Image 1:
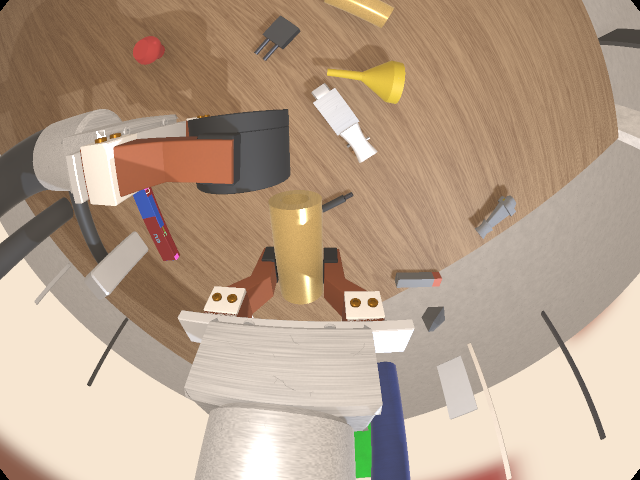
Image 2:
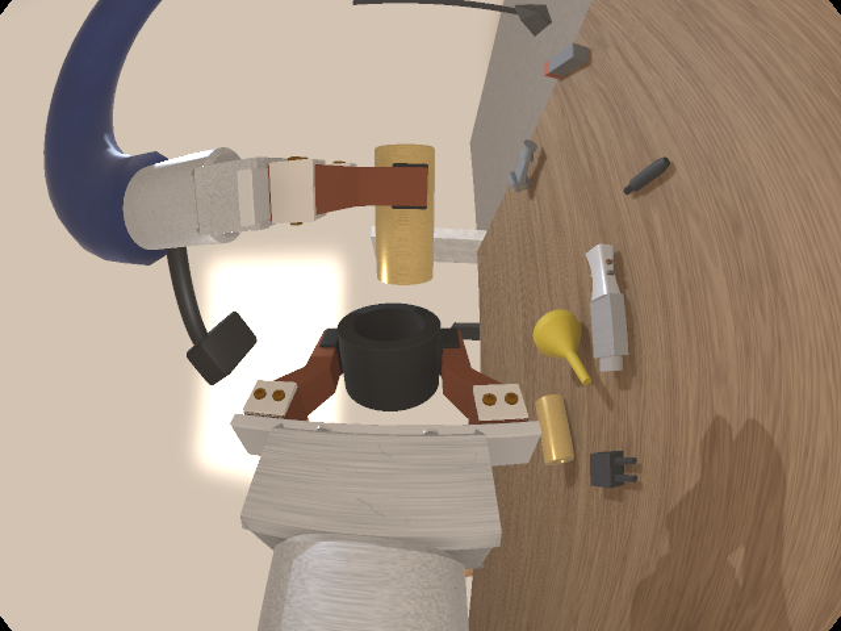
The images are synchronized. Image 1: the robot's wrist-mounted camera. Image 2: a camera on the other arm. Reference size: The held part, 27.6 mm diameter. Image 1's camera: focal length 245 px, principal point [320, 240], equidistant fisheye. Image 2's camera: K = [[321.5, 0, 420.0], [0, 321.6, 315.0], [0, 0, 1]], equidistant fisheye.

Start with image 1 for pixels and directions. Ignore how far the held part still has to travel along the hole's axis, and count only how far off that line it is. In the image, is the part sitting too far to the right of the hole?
Yes
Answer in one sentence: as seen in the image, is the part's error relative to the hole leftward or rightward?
Its error is rightward.
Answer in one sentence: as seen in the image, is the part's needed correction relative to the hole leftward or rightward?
Its needed correction is leftward.
